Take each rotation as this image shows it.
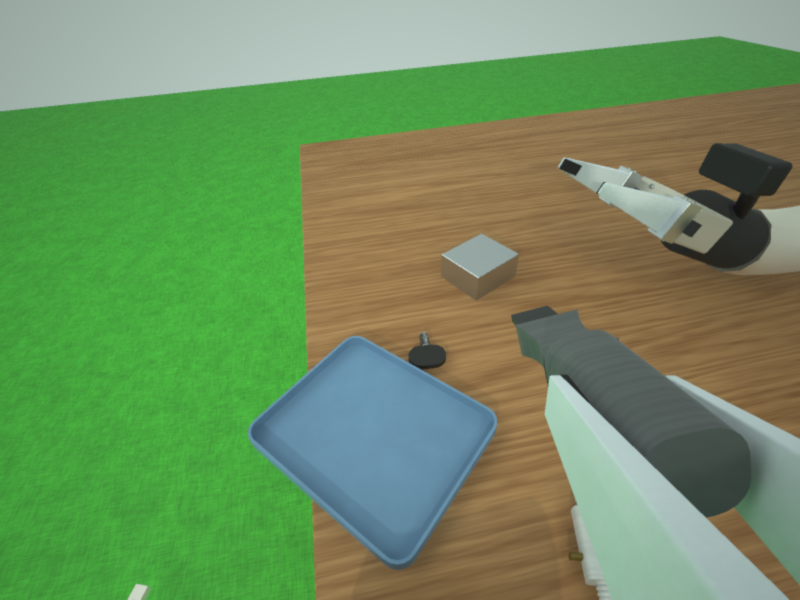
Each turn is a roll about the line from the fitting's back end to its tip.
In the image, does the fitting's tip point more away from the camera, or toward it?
Away
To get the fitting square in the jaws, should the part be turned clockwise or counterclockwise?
Clockwise
